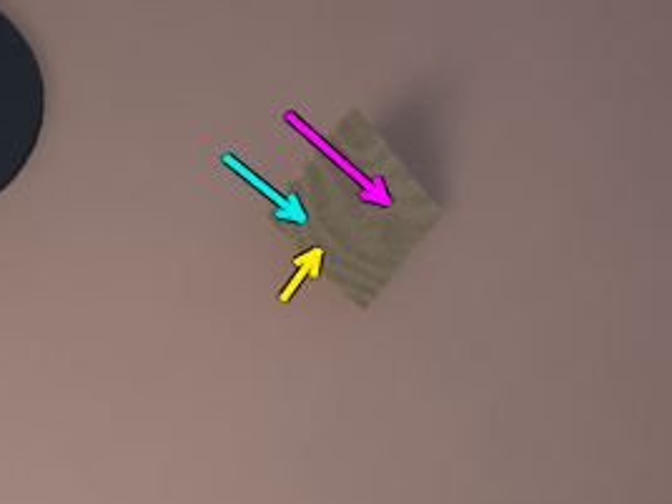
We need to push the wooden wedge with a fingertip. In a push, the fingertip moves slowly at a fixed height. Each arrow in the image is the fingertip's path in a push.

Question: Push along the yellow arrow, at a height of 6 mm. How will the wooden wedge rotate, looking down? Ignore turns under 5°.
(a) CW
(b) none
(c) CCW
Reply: b

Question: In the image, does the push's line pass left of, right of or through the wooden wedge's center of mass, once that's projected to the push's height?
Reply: Through it

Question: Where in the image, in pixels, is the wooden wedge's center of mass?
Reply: (344, 206)

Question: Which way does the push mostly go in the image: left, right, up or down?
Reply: up

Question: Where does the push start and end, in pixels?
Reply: From (283, 298) to (317, 251)
